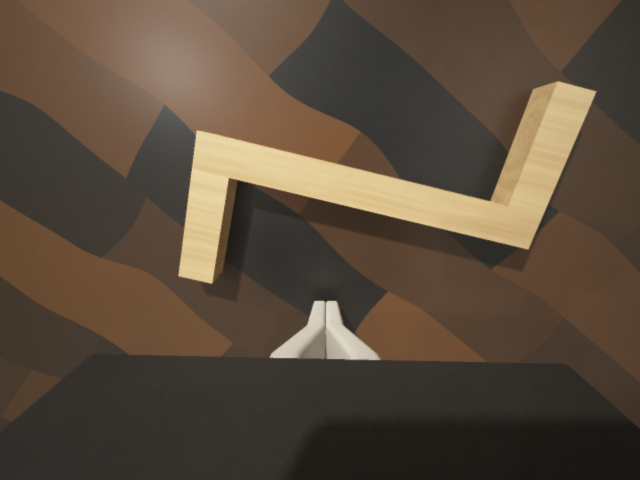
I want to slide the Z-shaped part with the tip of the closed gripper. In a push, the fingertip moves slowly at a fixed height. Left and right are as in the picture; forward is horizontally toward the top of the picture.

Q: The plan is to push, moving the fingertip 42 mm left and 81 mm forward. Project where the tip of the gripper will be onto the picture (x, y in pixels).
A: [226, 140]

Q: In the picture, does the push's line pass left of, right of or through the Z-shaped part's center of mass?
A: Left of it

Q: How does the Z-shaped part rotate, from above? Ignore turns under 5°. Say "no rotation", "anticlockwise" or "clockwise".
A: clockwise

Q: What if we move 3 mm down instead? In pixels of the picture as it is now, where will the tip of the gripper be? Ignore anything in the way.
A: [325, 314]

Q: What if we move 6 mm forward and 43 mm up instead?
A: [324, 363]

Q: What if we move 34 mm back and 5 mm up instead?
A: [325, 384]

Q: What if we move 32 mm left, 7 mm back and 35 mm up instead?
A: [240, 378]
